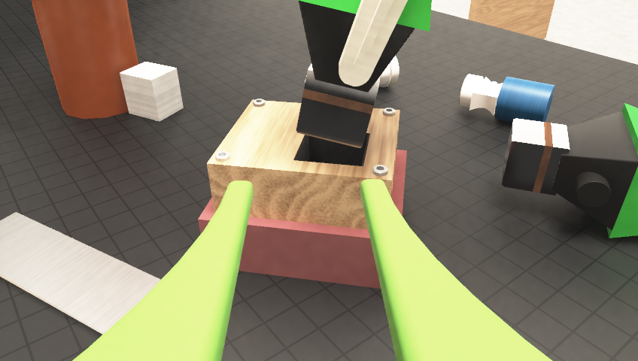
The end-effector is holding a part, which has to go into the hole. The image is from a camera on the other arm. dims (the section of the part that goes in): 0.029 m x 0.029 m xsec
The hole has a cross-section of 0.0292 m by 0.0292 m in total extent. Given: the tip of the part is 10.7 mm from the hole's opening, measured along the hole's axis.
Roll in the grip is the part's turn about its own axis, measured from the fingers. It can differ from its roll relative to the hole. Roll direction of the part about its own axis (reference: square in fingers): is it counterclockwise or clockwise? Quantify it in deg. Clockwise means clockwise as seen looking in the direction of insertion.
9° clockwise
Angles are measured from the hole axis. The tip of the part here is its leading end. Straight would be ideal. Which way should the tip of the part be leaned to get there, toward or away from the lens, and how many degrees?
Away from the lens, 3°
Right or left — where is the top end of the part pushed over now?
It is pushed over to the right.
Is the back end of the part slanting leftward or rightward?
It slants rightward.
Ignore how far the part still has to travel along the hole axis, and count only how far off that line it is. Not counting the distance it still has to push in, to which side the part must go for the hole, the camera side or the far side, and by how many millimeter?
To the far side, 2.6 mm.
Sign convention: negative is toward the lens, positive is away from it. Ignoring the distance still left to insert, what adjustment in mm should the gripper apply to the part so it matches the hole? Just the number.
2.6
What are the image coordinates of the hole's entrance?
(333, 146)
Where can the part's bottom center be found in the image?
(332, 128)
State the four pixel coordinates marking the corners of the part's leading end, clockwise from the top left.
(308, 110), (364, 123), (360, 148), (297, 132)
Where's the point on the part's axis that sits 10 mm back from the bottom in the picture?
(337, 107)
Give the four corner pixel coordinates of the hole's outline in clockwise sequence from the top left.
(308, 129), (368, 134), (361, 165), (296, 159)
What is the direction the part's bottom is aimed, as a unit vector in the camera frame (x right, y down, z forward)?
[-0.20, 0.85, 0.50]
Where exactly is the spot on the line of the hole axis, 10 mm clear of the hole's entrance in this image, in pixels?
(333, 126)
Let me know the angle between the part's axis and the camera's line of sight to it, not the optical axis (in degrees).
66
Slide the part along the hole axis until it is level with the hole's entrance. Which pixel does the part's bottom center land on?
(332, 149)
